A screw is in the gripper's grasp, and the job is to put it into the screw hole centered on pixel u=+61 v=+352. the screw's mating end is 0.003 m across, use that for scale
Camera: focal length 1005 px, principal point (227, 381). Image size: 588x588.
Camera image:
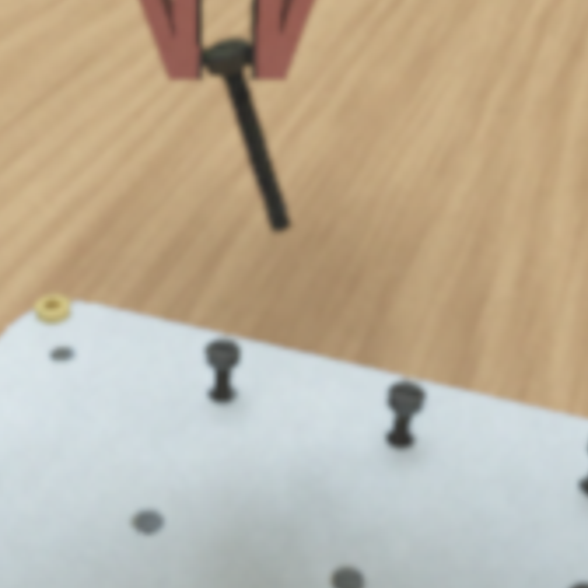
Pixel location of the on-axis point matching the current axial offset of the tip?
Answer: (35, 163)

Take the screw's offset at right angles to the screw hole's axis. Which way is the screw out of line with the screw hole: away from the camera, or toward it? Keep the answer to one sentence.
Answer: It is out of line toward the camera.

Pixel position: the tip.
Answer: (281, 227)

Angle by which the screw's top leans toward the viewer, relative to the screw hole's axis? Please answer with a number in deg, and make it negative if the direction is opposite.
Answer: -2

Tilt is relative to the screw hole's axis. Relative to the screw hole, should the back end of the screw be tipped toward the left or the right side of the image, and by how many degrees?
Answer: Toward the right side, 17 degrees

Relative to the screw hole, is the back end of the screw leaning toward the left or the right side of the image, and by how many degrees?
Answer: Toward the left side, 17 degrees

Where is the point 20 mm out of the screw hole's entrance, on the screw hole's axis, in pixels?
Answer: (47, 251)

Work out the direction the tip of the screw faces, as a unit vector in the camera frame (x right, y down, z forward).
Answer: [0.29, 0.73, 0.61]

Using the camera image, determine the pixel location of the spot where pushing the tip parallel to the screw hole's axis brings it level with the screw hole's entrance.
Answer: (273, 423)

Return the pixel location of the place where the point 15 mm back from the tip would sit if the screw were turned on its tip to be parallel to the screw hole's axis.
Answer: (285, 120)
